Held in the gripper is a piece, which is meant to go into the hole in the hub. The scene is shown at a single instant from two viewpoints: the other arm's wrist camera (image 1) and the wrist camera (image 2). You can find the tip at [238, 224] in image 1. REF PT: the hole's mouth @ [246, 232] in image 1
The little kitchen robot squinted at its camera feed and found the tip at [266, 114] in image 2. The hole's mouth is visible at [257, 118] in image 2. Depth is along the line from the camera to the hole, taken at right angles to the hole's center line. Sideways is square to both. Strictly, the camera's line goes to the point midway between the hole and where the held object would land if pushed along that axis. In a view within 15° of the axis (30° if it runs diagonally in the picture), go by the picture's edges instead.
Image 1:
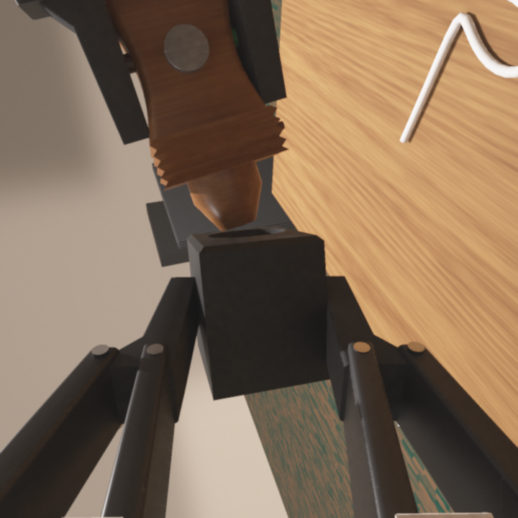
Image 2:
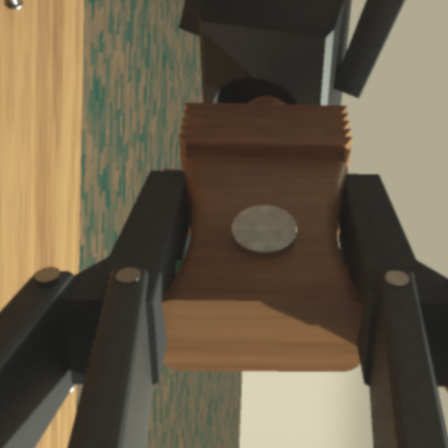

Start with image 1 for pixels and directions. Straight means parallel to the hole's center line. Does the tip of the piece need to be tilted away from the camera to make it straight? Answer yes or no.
no
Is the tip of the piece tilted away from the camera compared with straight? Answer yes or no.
yes
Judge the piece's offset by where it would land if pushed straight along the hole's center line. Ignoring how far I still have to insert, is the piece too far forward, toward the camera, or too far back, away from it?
It's too far forward.
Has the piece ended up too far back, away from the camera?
No
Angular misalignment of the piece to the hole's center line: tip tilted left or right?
right
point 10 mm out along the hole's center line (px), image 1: [244, 207]
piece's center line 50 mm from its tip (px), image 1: [195, 94]
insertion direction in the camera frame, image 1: [0.08, 0.99, 0.14]
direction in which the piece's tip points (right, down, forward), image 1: [0.30, 0.94, 0.18]
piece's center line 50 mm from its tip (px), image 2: [264, 228]
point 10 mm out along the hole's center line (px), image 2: [249, 135]
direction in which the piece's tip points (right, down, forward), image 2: [-0.01, -0.60, 0.80]
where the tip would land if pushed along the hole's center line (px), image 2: [269, 108]
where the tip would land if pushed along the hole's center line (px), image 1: [239, 234]
